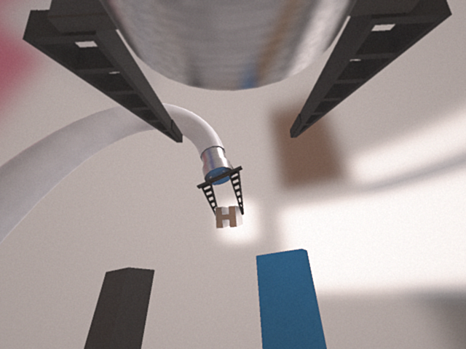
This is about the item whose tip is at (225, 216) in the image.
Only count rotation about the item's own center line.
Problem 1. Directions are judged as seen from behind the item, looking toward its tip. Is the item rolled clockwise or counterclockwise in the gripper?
Counterclockwise
